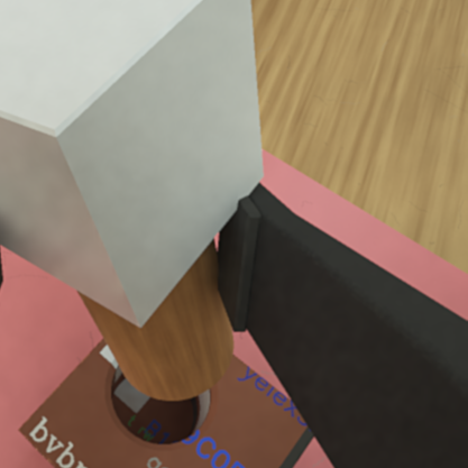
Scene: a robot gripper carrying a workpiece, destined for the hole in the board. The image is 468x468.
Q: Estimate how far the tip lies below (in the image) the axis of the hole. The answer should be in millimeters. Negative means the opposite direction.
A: -4.9
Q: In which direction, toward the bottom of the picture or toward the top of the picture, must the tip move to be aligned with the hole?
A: down
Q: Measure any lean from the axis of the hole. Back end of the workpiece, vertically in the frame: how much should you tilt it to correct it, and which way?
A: 12°, down
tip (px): [174, 344]
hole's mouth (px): [161, 390]
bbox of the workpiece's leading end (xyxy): [118, 296, 233, 400]
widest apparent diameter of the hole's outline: 104 px
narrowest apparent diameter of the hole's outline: 99 px
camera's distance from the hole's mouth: 17.4 cm
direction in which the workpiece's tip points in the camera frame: [0.27, 0.61, 0.74]
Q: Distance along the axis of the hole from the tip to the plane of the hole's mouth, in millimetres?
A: Hard to tell from nearly end-on: roughly 19 to 37 mm. A side view would help.
